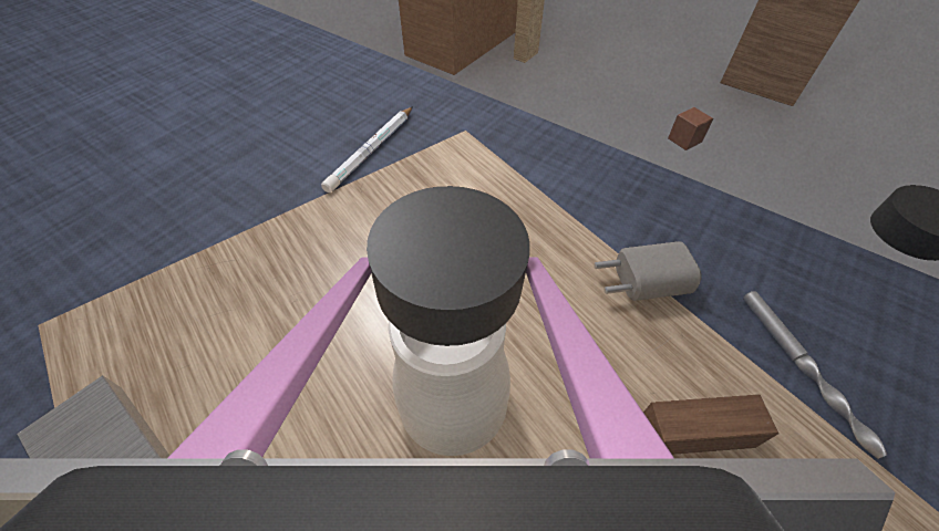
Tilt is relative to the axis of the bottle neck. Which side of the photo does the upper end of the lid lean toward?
The right.
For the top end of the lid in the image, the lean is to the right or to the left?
right
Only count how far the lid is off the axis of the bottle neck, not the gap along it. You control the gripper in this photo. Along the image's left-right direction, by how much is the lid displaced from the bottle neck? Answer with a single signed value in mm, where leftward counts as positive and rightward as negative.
-1.6 mm
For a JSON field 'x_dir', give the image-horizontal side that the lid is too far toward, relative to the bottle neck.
right
